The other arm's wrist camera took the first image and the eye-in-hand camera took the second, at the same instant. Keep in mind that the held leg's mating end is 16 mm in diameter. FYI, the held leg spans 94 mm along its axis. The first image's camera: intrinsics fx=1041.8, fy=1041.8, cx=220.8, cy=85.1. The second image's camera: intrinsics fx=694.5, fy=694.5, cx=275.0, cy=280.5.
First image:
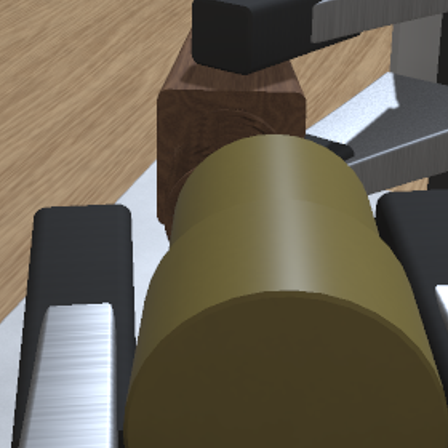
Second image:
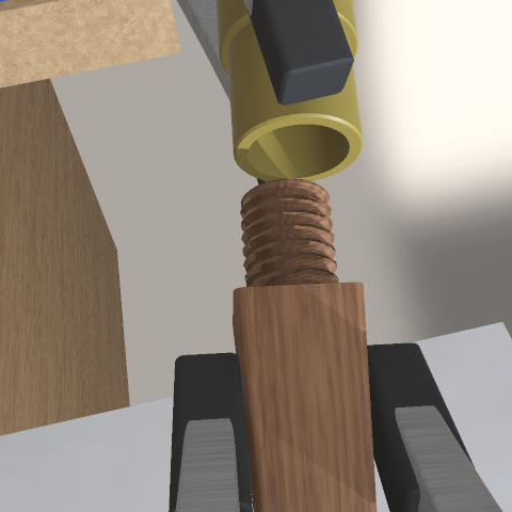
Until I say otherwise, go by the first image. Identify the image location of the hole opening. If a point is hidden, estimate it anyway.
x=272, y=226
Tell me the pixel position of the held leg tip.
x=228, y=222
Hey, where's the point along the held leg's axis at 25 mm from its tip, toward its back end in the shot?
x=230, y=146
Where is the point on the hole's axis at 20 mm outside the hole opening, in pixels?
x=268, y=160
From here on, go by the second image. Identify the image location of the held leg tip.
x=284, y=199
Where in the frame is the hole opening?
x=298, y=153
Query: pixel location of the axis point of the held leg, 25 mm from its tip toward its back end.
x=296, y=336
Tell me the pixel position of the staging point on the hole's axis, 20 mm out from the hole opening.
x=309, y=260
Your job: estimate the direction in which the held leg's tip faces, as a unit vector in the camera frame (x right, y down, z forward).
[-0.07, -0.93, 0.35]
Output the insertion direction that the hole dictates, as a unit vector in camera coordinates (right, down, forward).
[-0.07, -0.93, 0.35]
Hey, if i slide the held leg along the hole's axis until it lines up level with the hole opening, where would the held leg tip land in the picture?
x=281, y=168
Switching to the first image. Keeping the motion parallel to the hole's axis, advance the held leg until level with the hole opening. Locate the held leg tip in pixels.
x=227, y=245
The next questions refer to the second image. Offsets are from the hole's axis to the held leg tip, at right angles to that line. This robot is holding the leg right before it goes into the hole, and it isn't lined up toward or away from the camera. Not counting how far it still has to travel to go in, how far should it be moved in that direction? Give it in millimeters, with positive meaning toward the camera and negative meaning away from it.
+4.6 mm
